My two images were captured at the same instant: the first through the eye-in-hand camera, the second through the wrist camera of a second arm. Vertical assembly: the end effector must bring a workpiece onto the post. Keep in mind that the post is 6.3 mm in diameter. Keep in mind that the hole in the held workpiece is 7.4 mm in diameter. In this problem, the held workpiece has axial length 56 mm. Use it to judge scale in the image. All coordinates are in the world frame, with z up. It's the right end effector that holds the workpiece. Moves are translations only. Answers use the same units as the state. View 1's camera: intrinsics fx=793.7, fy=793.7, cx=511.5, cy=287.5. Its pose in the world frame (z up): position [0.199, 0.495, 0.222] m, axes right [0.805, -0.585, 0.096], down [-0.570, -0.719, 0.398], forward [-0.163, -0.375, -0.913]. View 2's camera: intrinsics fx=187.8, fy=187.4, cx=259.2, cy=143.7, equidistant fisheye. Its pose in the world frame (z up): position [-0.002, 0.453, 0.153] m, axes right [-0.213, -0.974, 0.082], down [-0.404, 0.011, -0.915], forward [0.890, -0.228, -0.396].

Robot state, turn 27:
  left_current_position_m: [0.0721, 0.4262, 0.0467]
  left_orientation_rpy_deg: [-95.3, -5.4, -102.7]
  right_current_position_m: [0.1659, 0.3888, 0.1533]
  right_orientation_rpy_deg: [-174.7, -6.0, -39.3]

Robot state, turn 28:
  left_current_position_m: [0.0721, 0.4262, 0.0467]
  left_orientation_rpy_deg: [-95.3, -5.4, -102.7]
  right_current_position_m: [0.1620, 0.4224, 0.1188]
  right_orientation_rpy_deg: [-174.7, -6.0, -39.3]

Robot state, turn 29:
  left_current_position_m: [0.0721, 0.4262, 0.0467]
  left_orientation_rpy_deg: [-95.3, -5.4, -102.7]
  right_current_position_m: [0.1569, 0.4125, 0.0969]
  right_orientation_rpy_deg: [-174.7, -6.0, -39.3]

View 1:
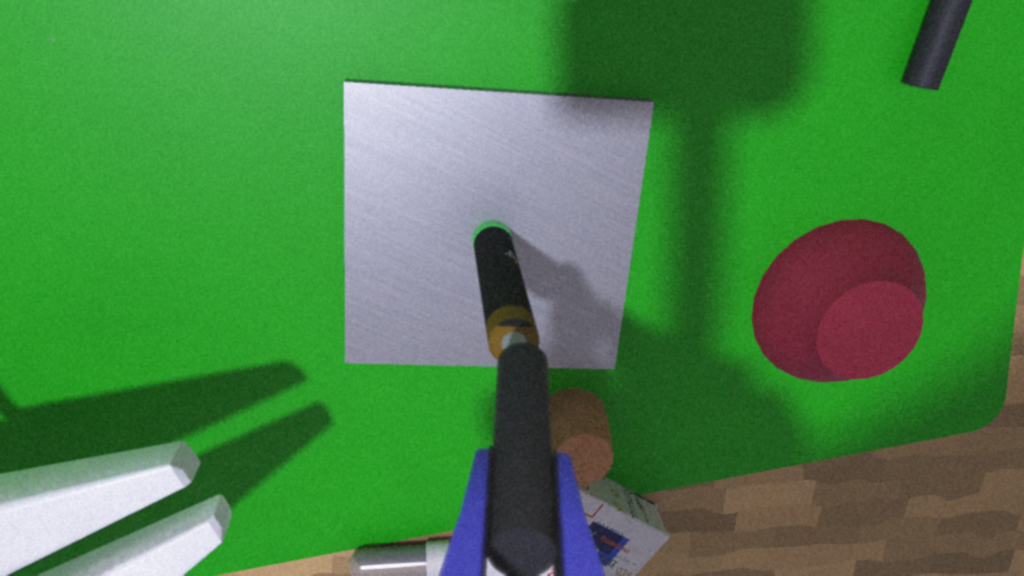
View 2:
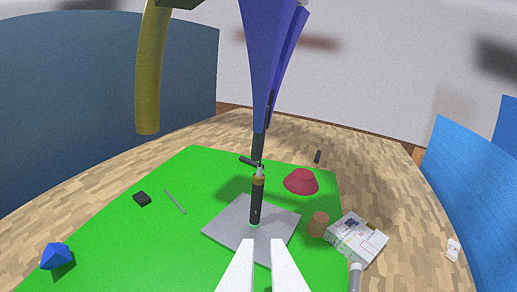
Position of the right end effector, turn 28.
[0.1620, 0.4224, 0.1188]

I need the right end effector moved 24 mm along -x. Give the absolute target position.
[0.1329, 0.4125, 0.0969]

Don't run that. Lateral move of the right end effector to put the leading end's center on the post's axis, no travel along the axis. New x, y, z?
[0.1540, 0.4085, 0.0969]
